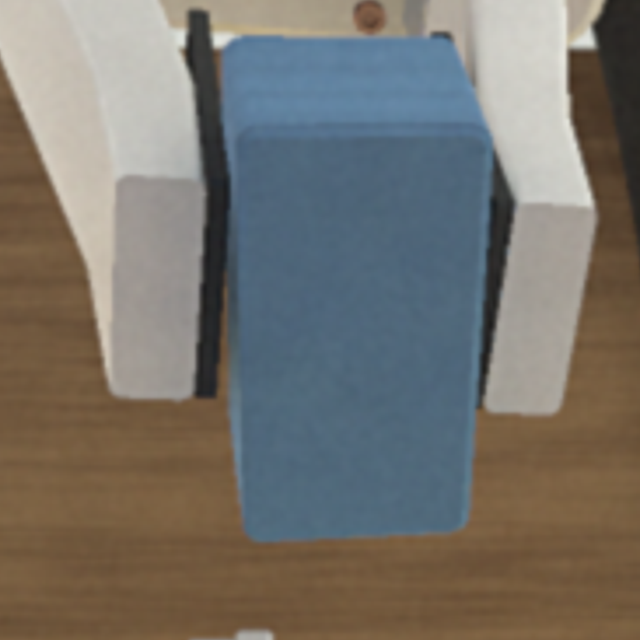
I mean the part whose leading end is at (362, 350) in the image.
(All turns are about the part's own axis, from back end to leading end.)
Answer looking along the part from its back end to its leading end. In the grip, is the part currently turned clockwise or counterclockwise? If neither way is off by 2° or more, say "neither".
clockwise
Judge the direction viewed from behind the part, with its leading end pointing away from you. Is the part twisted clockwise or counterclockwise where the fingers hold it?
clockwise
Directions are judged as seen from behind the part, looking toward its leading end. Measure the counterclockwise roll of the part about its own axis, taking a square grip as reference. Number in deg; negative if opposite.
-5
